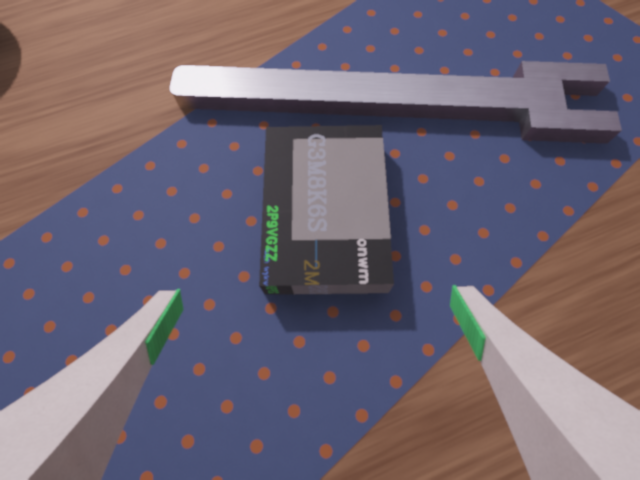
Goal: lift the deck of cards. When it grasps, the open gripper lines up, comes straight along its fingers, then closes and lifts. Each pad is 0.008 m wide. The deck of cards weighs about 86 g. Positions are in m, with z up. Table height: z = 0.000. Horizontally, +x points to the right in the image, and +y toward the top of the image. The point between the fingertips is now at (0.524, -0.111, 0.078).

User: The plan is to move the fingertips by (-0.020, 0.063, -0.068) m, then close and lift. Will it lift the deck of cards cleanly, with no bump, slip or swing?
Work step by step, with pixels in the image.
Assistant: Open fingertips: (200, 212) and (364, 209)
Their height above the table: 0.009 m
Way in: a finger hits the deck of cards at (367, 227).
Answer: No

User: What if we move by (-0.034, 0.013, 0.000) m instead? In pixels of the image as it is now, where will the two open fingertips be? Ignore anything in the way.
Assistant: (86, 260) and (344, 257)

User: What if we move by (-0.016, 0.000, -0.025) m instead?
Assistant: (162, 313) and (390, 310)
